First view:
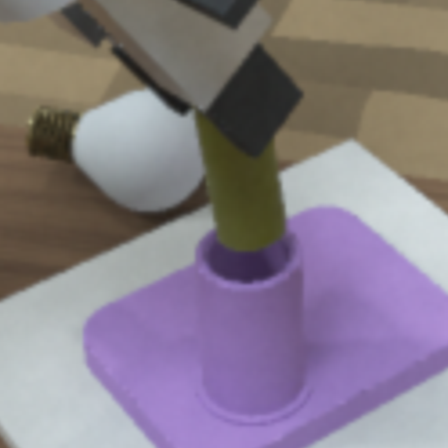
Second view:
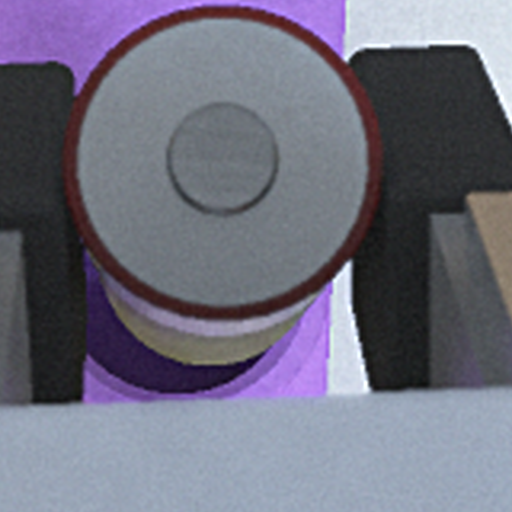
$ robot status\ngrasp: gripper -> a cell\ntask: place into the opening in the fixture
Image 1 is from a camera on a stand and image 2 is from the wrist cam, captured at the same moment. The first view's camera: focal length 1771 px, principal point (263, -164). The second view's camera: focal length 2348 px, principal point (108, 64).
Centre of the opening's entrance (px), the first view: (248, 252)
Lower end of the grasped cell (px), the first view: (252, 228)
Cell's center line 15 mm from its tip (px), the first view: (243, 180)
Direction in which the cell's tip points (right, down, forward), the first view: [0.14, 0.89, 0.43]
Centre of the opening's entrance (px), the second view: (177, 273)
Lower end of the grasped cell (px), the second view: (208, 256)
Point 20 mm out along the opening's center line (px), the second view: (197, 234)
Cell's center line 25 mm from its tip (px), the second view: (212, 227)
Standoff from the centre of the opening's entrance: 9 mm
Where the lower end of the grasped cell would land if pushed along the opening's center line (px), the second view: (199, 272)
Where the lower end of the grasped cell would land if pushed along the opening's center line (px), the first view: (253, 255)
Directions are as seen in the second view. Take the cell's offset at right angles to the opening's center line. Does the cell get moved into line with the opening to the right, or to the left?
left
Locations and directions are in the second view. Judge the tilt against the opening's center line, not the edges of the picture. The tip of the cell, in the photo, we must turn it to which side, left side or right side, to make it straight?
left
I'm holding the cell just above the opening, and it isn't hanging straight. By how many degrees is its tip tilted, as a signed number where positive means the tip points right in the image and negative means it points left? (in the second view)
4.7°
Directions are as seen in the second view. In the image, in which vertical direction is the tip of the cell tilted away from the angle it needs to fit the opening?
Up
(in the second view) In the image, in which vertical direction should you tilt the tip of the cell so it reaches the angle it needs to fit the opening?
Down
